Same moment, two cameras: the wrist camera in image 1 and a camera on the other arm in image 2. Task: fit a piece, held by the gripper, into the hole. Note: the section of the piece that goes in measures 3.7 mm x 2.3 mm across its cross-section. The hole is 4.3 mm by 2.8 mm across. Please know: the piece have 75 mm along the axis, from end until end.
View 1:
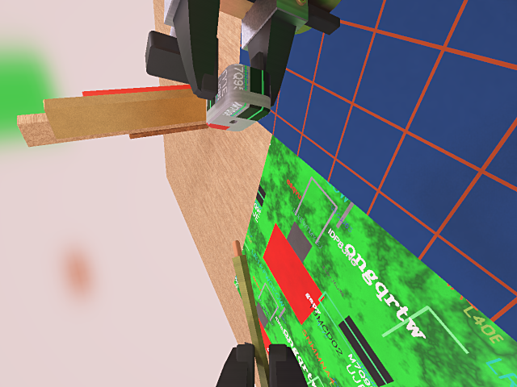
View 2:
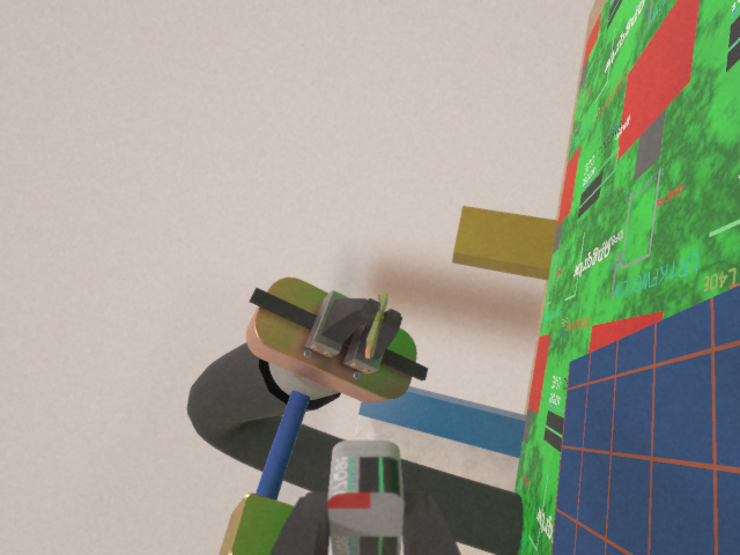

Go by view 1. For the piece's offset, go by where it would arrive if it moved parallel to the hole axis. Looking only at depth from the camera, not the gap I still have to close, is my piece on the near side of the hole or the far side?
It's on the near side.

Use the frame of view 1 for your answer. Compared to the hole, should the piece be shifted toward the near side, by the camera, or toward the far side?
Toward the far side, 1.2 mm.

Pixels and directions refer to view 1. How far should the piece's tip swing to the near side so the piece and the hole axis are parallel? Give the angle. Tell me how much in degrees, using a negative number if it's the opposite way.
9

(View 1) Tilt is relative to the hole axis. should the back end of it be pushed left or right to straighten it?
left

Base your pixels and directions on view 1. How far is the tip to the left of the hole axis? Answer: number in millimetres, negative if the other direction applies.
-0.8

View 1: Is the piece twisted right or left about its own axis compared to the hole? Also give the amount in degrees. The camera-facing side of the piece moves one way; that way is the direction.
Unclear from this view: probably between 18° left and 12° right. I'd look again from closer, or from another side.

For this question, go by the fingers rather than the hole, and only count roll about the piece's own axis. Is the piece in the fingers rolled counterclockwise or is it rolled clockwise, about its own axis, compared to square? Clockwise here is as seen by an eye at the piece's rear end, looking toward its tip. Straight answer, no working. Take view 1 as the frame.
Clockwise
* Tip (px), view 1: (235, 240)
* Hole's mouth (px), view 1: (233, 122)
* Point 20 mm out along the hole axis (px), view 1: (233, 166)
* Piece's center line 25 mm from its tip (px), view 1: (248, 301)
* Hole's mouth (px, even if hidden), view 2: (366, 468)
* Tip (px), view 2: (367, 355)
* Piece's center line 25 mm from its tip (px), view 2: (375, 330)
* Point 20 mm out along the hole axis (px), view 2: (366, 414)
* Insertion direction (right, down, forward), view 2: [0.00, 0.49, -0.87]
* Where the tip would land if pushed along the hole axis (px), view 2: (366, 471)
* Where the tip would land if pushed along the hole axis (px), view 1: (235, 121)

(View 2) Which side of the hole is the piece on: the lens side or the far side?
the far side

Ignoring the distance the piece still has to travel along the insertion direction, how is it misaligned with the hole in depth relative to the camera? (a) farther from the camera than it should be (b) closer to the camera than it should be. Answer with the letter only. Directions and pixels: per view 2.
a

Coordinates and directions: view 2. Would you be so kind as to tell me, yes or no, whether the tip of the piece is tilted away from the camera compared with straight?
No
